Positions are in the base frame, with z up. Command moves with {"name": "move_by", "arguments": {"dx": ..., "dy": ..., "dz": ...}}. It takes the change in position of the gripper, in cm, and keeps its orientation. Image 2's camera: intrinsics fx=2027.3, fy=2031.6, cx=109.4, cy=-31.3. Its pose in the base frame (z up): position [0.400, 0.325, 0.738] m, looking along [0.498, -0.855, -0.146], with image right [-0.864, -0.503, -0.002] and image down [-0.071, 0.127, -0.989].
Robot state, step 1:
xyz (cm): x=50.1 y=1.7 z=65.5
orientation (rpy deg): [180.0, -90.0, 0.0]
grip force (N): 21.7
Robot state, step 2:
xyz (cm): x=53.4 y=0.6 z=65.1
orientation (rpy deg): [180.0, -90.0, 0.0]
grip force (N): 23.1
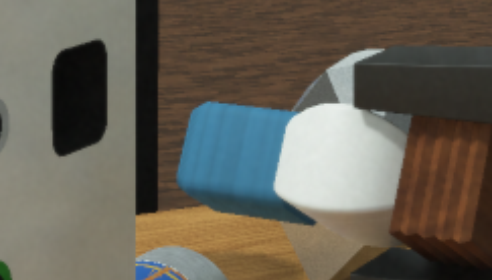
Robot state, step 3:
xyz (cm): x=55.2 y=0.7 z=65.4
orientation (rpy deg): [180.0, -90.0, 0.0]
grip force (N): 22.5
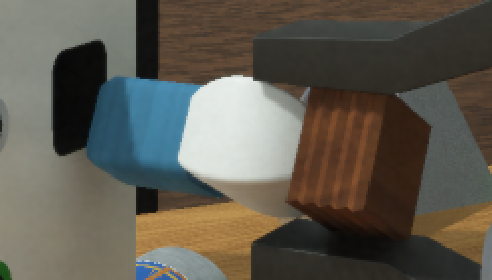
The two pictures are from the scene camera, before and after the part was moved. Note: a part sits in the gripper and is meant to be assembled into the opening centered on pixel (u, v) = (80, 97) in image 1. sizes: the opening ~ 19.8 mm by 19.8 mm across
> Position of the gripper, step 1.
x=50.1 y=1.7 z=65.5
